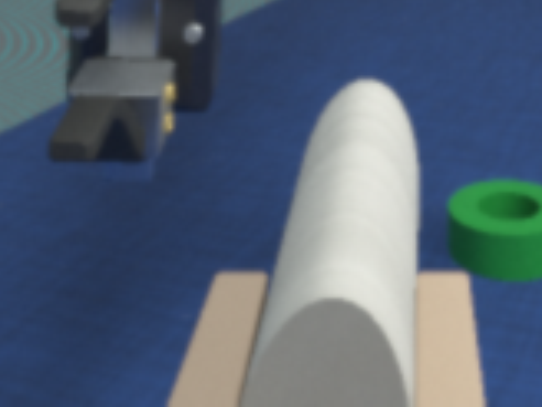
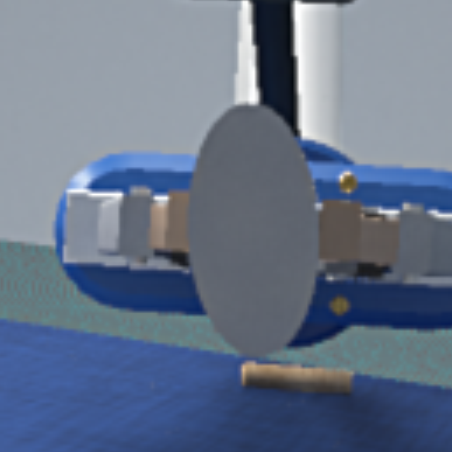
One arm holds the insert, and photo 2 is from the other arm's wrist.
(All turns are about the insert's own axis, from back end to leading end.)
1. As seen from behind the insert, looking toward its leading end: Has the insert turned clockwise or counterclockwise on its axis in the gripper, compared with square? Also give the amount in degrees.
Clockwise, 6°

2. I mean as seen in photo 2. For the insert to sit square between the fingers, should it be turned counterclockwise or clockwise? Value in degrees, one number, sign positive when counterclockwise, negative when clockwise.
-6

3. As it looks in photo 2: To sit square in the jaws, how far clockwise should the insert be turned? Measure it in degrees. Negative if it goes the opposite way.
6
